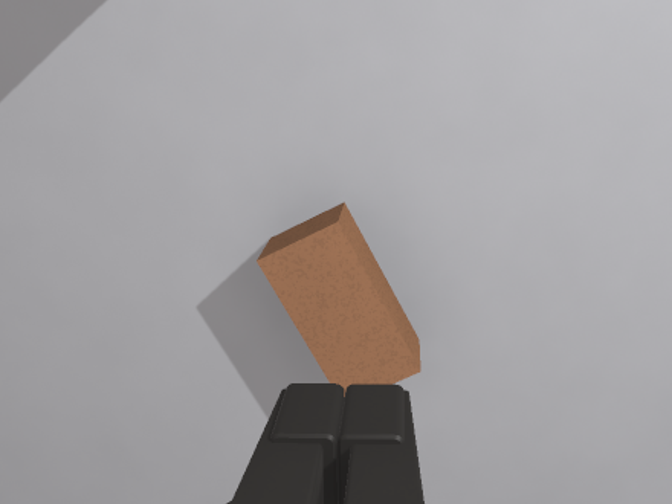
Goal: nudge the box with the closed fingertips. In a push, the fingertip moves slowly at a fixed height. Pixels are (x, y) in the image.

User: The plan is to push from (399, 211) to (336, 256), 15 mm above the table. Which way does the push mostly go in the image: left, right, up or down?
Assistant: left

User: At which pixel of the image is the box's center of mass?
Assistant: (343, 303)

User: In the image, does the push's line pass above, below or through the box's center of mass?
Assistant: Above it

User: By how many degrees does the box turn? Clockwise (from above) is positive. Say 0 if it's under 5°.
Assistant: -28
